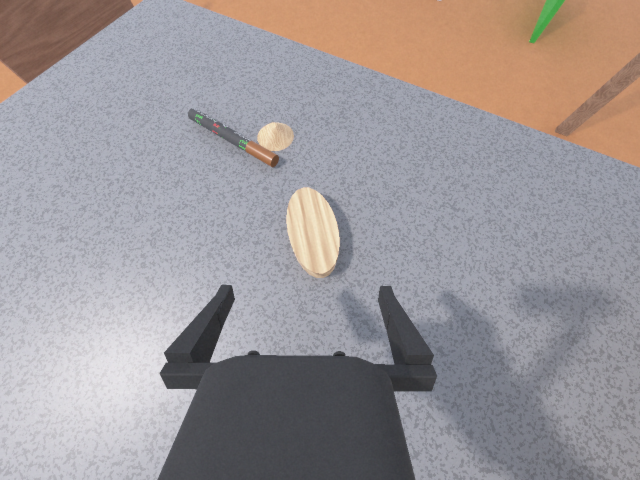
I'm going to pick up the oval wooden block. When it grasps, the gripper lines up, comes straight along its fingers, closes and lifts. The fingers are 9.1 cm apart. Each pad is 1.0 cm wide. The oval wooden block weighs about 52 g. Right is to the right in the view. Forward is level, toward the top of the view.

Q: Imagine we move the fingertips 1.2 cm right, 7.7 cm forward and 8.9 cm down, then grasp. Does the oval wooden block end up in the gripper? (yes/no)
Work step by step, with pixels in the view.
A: Open fingertips: (281, 233) and (366, 234)
Their height above the table: 1.4 cm
Way in: clear.
The fingers overlap it by 1.6 cm from their tips.
Width at the pads: 5.3 cm
Once gripped, the pads press on it about 5° from head-on.
Weight: about 52 g
Center of mass: (312, 231)
The pads can hold that.
Answer: yes
